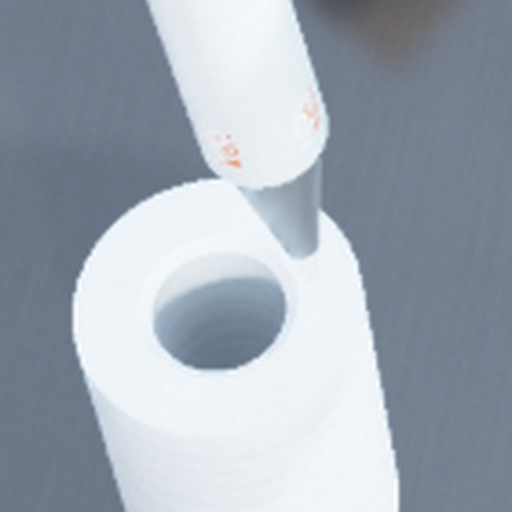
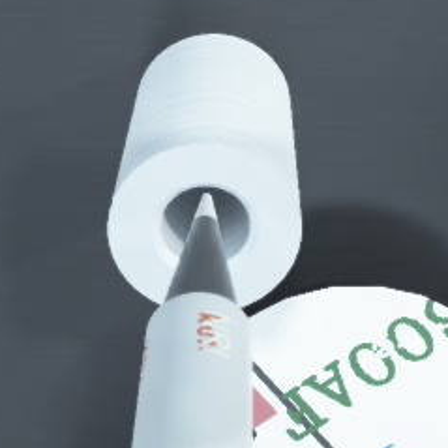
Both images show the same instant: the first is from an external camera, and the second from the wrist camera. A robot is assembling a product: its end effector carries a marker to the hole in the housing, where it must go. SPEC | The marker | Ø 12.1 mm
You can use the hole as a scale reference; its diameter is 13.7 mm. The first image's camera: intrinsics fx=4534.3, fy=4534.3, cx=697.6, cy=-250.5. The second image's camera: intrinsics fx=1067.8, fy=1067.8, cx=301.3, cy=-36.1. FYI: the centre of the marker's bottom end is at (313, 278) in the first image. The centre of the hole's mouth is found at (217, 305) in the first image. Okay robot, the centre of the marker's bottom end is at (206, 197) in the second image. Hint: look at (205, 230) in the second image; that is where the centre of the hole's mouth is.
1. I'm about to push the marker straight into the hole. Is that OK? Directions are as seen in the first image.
Not yet. Tilt the marker's rear end 4° to the right, pivoting on its leading end. Shift the marker 9.9 mm to the left and 4.6 mm away from the viewer. Then push it straight in.
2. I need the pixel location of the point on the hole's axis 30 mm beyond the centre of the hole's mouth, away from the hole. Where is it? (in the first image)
(181, 155)
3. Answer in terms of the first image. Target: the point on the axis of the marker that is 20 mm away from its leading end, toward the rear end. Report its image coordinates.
(279, 176)
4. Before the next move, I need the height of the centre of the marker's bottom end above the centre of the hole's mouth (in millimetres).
9.1 mm
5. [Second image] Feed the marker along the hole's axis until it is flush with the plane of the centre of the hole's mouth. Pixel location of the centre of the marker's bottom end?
(209, 166)
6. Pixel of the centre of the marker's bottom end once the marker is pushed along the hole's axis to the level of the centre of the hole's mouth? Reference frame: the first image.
(322, 321)
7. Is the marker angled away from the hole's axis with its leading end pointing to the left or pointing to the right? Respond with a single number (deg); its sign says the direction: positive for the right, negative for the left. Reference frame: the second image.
0
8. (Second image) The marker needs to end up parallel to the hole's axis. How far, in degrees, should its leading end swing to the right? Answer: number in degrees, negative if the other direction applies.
0
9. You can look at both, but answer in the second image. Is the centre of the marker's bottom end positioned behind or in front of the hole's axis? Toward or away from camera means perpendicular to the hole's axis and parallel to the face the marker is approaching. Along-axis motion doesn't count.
In front
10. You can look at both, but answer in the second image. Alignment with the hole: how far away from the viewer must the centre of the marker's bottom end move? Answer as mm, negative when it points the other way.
10.9
